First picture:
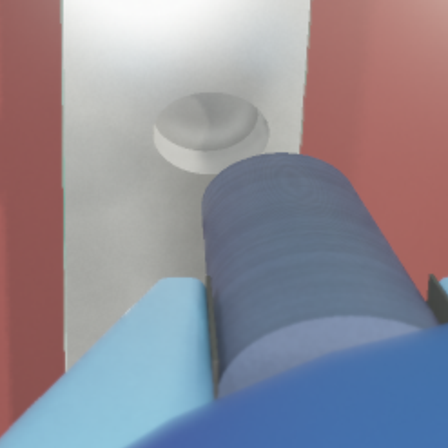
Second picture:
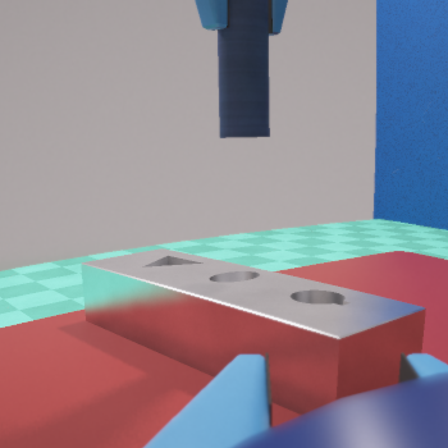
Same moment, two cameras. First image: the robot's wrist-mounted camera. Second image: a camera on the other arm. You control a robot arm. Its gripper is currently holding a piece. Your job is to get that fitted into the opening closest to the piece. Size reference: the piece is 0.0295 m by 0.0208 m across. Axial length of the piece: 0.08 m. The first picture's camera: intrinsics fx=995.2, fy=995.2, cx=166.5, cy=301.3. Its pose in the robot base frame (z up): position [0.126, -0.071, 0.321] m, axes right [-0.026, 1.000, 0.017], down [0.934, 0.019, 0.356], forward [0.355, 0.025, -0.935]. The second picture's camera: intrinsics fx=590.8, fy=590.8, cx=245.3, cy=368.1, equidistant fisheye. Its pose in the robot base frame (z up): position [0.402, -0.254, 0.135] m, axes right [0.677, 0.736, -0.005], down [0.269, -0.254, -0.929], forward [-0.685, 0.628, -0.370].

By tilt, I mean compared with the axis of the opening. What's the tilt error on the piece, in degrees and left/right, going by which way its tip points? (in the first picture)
2° right
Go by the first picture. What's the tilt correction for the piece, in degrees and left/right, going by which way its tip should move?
2° left
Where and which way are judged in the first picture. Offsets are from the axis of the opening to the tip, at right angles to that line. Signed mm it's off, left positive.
-8.6 mm
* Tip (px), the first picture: [279, 206]
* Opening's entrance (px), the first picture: [211, 133]
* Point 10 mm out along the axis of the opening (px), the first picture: [213, 141]
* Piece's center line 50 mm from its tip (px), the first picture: [312, 303]
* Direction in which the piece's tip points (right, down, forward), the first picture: [0.01, -0.37, 0.93]
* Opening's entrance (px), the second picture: [234, 276]
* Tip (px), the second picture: [245, 137]
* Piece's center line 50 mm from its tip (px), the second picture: [243, 42]
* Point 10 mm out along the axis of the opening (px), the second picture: [234, 257]
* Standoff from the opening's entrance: 72.5 mm
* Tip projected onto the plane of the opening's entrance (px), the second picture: [245, 273]
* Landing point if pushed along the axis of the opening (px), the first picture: [244, 131]
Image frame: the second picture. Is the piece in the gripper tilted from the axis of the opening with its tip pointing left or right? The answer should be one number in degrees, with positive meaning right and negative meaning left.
1
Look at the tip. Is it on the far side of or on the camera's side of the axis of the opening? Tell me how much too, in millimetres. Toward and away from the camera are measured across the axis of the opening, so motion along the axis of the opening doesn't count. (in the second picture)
Far side, 6.4 mm
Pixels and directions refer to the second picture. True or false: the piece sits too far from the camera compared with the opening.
True
